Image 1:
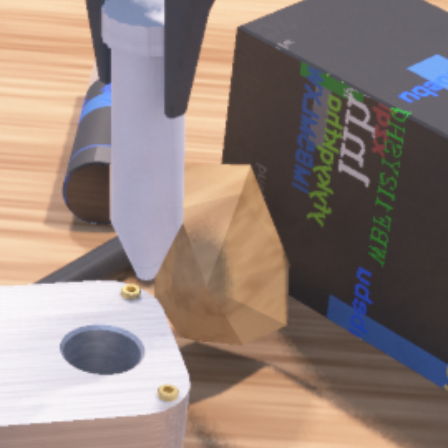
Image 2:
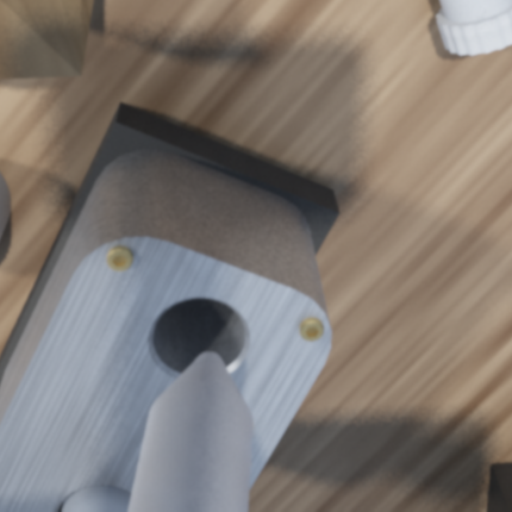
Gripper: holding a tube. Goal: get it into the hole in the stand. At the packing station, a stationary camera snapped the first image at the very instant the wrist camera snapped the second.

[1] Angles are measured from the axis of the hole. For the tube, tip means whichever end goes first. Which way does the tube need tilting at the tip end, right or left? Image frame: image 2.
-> Left
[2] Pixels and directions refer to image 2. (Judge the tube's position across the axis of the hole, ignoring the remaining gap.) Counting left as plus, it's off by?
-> -1.6 mm
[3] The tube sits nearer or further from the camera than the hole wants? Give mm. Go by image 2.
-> Nearer, 8.0 mm.
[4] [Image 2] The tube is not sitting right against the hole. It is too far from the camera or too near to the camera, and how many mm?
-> Too near to the camera, by 8.0 mm.
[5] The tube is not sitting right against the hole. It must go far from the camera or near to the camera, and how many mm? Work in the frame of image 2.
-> Far from the camera, by 8.0 mm.
